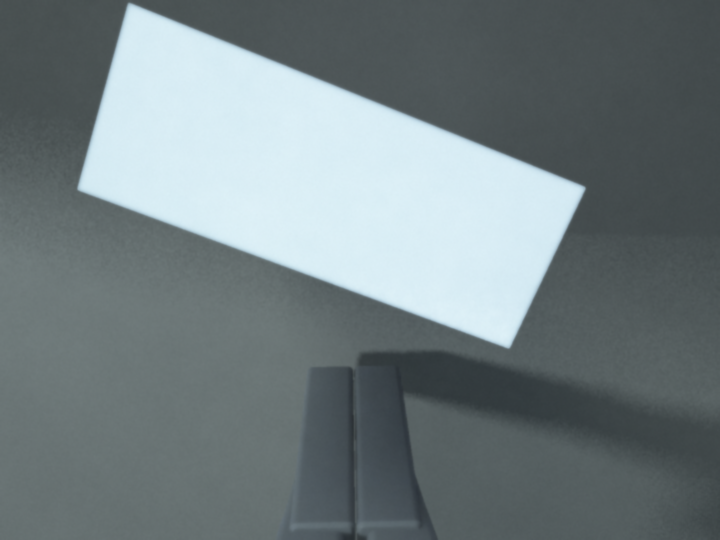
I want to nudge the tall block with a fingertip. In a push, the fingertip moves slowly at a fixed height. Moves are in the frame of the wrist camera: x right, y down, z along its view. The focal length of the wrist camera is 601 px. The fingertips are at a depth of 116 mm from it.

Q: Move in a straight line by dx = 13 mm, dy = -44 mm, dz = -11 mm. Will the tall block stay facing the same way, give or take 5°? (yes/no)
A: no
